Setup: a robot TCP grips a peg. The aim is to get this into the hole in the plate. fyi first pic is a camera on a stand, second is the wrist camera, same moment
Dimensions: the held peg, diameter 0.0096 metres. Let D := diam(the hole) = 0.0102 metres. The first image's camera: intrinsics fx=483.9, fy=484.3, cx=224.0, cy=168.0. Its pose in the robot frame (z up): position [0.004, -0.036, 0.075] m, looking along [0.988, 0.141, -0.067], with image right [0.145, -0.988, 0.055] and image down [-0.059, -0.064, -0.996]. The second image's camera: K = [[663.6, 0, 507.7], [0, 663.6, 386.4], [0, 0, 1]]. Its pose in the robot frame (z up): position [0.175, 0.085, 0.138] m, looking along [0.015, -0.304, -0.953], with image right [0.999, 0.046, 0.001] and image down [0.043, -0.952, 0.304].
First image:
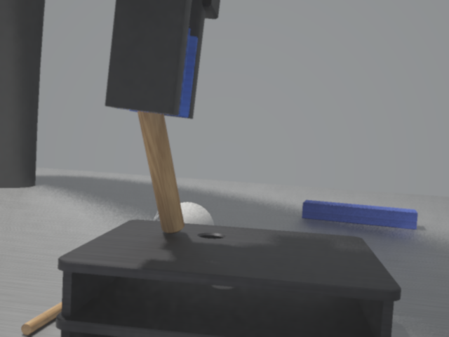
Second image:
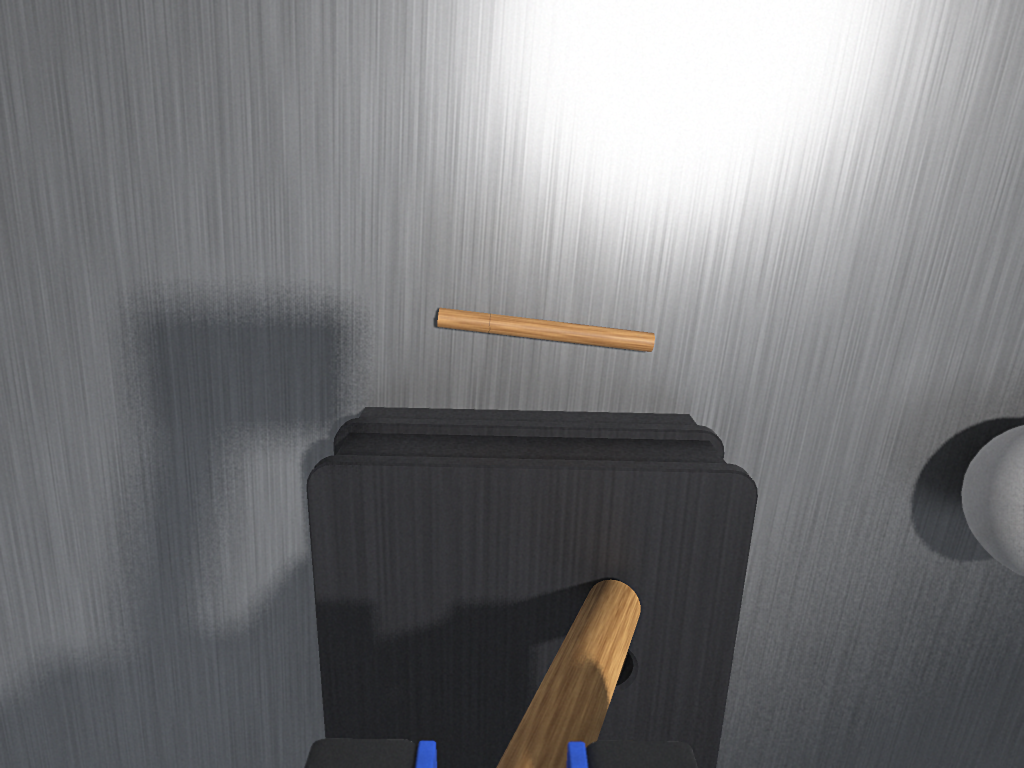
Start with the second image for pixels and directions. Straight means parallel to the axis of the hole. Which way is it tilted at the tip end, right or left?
right

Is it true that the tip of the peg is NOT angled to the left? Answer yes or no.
yes

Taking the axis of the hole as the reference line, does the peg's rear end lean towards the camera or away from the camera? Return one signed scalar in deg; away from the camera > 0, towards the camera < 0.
-13

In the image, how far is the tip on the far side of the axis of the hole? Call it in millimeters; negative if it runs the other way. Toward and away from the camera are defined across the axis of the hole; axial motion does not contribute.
-15.5

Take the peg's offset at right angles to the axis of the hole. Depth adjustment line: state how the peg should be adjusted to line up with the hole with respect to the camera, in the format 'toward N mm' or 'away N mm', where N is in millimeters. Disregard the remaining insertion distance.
away 15.5 mm
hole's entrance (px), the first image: [211, 235]
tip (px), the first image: [173, 229]
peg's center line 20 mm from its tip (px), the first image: [165, 185]
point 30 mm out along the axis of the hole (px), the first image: [215, 163]
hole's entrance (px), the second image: [607, 669]
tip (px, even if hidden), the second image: [614, 602]
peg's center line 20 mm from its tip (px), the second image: [589, 660]
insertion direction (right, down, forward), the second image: [0.00, -0.30, 0.95]
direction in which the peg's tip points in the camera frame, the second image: [0.34, -0.14, 0.93]
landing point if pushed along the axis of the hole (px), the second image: [613, 597]
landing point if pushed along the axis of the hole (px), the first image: [173, 232]

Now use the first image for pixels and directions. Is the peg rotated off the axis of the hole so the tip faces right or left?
right

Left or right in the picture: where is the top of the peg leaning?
Left
